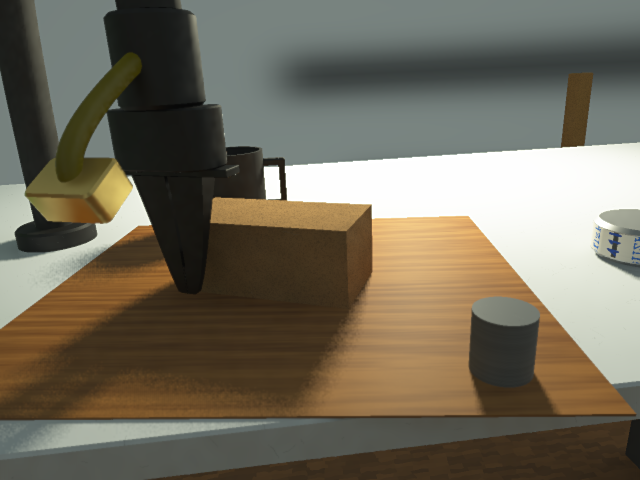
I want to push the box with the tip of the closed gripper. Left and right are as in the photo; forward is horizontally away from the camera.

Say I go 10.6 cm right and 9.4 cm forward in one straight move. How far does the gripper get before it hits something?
About 2.7 cm
